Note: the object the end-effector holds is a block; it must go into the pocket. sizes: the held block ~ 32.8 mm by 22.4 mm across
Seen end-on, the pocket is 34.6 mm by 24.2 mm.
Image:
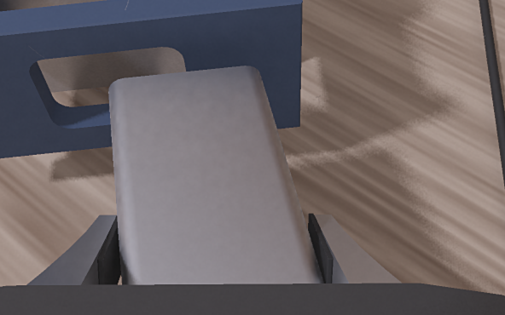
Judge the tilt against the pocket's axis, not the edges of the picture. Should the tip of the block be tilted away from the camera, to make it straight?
No

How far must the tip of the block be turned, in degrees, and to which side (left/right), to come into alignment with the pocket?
5 degrees, right

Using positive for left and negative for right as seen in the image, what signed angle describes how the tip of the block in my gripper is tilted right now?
5°

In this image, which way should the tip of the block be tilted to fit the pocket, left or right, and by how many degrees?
Right, 5 degrees

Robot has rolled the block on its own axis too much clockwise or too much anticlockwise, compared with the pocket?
clockwise

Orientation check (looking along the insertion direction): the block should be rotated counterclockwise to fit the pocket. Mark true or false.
True

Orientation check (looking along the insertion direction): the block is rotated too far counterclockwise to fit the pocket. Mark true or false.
False

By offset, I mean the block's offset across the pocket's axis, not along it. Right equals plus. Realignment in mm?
-16 mm

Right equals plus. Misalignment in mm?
16 mm

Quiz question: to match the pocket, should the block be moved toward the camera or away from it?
Away from it

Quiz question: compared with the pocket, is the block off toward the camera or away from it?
Toward it

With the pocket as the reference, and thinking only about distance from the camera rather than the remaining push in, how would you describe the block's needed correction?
Further from the camera
